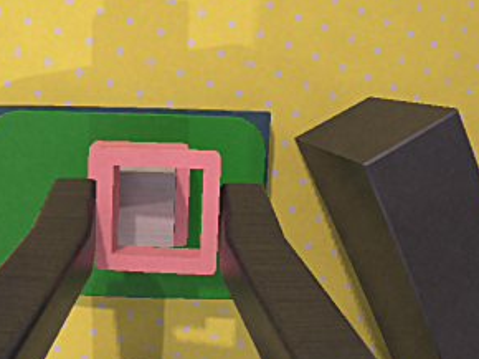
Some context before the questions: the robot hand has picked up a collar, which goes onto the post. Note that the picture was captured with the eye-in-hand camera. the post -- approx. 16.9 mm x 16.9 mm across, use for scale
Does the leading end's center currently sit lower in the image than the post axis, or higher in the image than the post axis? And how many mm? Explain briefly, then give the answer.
Leading end at [160, 206], post at [136, 209]
Gap along the axis ≈ 4.3 mm
Pushed straight on, it lands at [160, 201]
Its miss has a component of 7.5 px toward the top of the picture
Scale that way ≈ 4.44 px/mm
Offset = 7.5 / 4.44 = 1.7 mm
So: 1.7 mm higher
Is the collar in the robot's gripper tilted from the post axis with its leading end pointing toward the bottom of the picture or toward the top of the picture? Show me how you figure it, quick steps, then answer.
Leading end at [160, 206]
10 mm back along its center line: [156, 212]
If it were straight, that would be at [160, 217]
The difference has a component of 4.4 px toward the top of the picture
At about 4.94 px/mm, that's 4.4 / 4.94 = 0.9 mm
Its tail end leans asin(0.9 / 10) = 5° that way, so its leading end points toward the bottom of the picture
So: Down
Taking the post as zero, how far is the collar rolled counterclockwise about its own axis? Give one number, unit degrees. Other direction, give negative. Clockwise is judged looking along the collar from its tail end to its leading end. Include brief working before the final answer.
Across its leading end, its midline runs from [103, 203] to [217, 208]
Matched to the post, that would run from [103, 203] to [217, 208]
So it's rolled about 0°
So: 0
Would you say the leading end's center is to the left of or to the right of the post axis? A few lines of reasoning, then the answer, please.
Leading end at [160, 206], post at [136, 209]
Gap along the axis ≈ 4.3 mm
Pushed straight on, it lands at [160, 201]
Its miss has a component of 24.4 px right
Scale that way ≈ 4.54 px/mm
Offset = 24.4 / 4.54 = 5.4 mm
So: Right
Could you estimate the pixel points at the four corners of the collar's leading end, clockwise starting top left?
[105, 146], [220, 150], [215, 264], [102, 259]
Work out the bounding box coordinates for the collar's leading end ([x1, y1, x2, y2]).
[102, 146, 220, 264]
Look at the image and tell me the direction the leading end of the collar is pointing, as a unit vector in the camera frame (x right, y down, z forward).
[0.05, -0.06, 1.00]
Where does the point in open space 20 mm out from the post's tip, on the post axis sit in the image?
[131, 232]
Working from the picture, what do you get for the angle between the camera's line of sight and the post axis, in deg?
13
